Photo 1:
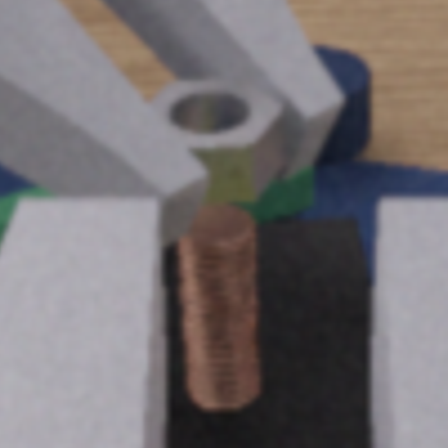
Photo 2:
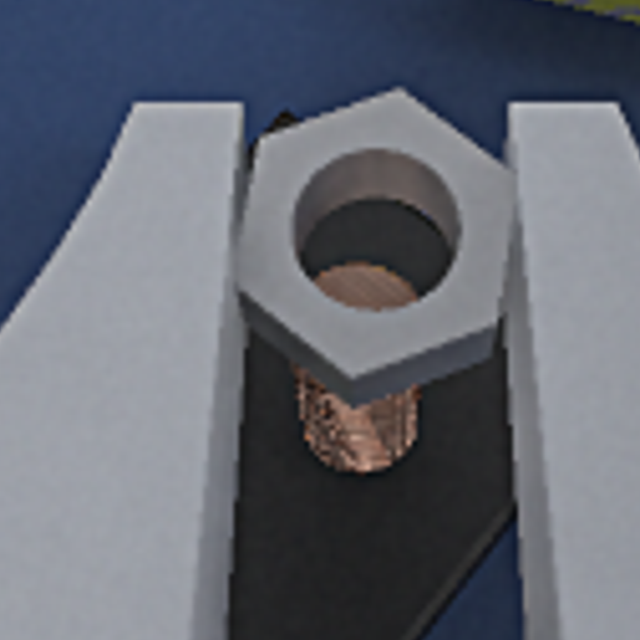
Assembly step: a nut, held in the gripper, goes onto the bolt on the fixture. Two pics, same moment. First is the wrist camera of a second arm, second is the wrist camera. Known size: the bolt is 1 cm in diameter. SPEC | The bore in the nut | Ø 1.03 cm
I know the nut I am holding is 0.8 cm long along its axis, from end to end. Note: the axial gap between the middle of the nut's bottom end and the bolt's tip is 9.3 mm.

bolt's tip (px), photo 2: (357, 328)
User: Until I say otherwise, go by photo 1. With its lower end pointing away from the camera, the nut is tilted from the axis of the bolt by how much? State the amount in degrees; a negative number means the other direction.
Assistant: 0
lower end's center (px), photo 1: (212, 170)
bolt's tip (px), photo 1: (216, 223)
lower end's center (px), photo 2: (376, 271)
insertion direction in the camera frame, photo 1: [0.02, 0.80, 0.60]
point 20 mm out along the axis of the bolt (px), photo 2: (353, 234)
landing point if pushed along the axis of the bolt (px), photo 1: (214, 231)
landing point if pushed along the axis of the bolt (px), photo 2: (376, 312)
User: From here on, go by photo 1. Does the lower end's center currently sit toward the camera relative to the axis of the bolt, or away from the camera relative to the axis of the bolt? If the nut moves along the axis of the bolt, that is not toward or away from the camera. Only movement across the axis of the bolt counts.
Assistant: toward
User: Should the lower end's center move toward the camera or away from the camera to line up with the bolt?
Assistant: away
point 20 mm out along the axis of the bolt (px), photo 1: (210, 90)
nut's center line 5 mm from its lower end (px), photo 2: (376, 247)
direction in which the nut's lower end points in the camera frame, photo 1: [0.02, 0.80, 0.60]
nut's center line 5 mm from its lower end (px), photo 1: (210, 136)
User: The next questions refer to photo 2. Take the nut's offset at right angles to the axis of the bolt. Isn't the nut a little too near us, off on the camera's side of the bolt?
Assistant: No
